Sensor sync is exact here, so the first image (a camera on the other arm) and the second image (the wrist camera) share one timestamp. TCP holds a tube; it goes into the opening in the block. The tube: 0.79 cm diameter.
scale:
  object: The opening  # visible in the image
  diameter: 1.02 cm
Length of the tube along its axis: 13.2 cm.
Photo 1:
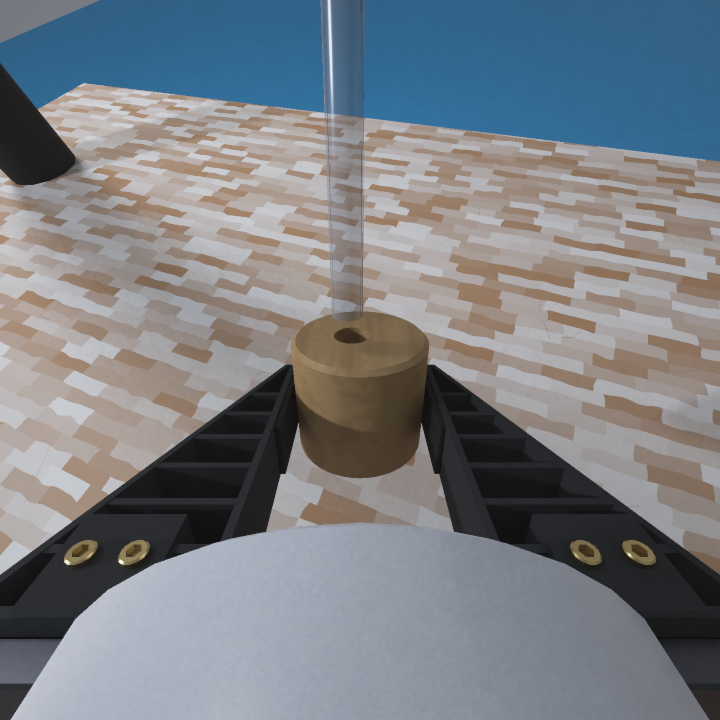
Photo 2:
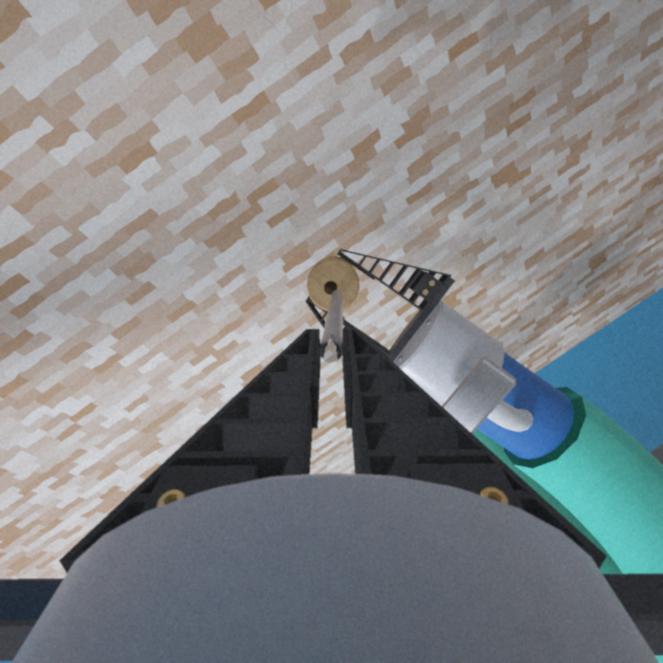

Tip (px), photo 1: (347, 315)
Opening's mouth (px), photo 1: (351, 335)
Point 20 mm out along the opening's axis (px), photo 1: (351, 264)
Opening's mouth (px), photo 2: (330, 287)
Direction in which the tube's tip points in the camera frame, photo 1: [0.00, 0.88, 0.47]
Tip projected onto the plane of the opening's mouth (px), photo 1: (347, 345)

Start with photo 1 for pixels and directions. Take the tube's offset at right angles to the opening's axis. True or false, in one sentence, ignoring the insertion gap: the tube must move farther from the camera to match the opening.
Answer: True, it must move farther from the camera.

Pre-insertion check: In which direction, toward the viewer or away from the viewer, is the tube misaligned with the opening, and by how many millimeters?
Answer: Toward the viewer, 6 mm

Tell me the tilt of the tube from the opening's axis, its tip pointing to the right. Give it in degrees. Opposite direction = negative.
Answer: 0
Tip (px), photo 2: (337, 295)
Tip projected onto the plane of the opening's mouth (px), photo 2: (337, 293)
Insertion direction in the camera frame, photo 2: [0.01, -0.26, 0.97]

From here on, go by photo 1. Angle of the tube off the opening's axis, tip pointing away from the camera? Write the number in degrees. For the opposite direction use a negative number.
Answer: -2
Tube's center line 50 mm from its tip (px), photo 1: (343, 72)
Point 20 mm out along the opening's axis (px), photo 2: (330, 291)
